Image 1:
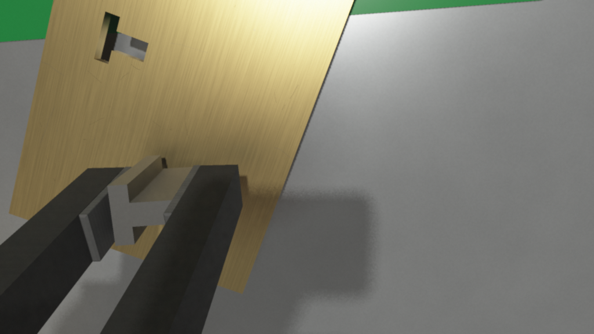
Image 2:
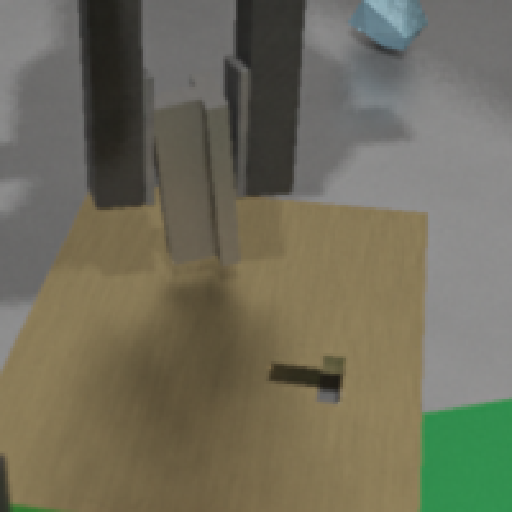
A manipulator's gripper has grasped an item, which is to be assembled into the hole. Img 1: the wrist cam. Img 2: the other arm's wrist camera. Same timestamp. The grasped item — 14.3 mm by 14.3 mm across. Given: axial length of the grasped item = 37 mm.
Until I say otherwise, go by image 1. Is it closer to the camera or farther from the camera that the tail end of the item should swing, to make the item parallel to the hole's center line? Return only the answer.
farther
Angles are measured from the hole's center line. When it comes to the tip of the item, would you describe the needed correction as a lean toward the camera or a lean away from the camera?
Toward
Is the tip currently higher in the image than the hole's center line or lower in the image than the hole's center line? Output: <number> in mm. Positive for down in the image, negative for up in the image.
42
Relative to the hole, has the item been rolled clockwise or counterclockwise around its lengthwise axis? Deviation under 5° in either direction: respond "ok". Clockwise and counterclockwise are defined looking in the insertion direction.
counterclockwise
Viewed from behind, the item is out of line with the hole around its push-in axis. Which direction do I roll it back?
Clockwise
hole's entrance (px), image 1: (122, 44)
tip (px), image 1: (172, 177)
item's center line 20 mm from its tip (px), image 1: (159, 194)
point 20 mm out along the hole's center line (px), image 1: (90, 42)
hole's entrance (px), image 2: (306, 376)
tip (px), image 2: (201, 250)
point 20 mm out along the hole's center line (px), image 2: (317, 292)
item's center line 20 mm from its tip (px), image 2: (192, 172)
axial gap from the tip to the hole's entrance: 5 mm
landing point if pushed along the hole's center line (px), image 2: (200, 269)
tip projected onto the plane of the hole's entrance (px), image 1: (177, 172)
